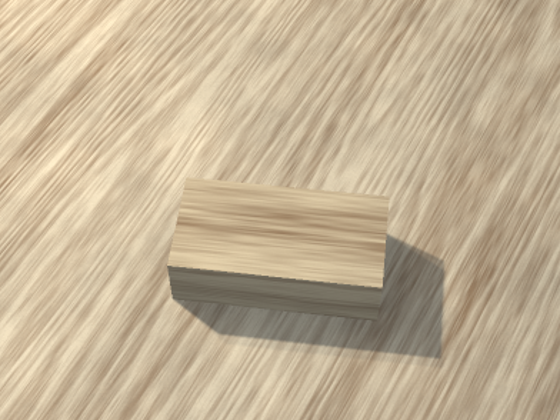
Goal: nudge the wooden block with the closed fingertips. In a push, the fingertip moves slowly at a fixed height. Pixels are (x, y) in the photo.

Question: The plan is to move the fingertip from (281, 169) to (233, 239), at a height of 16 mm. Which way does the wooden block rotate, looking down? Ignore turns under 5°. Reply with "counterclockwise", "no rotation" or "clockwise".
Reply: counterclockwise
